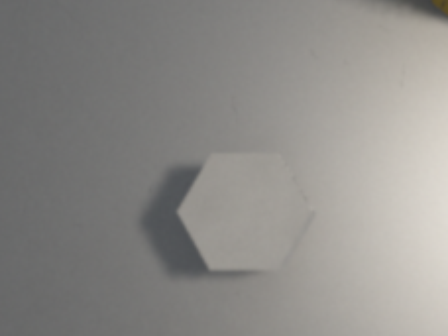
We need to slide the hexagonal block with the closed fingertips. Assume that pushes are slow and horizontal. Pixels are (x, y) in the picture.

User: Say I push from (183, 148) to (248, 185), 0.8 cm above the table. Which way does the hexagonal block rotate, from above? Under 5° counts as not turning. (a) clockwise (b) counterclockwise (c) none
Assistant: a
